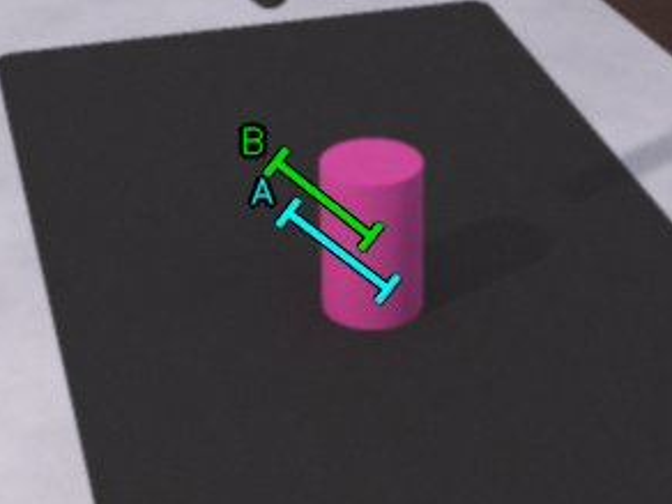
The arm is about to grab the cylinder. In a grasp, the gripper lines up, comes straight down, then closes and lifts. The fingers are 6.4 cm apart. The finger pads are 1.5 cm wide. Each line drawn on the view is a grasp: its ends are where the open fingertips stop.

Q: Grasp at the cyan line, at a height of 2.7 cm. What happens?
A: It slips out as the fingers close.
